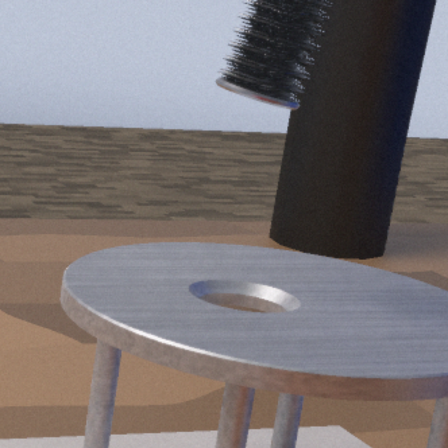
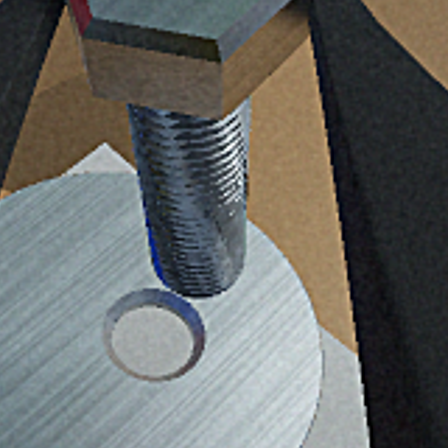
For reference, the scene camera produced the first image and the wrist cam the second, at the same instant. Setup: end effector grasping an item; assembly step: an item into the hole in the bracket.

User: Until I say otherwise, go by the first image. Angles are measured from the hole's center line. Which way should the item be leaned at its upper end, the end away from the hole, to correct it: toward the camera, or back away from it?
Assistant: Toward the camera
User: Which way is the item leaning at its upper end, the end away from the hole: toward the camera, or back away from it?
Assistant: Back away from it
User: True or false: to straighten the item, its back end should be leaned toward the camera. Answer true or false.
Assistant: true
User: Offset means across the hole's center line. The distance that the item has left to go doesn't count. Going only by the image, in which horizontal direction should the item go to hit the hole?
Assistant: Rightward
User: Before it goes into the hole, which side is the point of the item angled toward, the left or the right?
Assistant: It's angled toward the left.
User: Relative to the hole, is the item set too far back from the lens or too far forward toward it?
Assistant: Too far back from the lens, 3 mm.
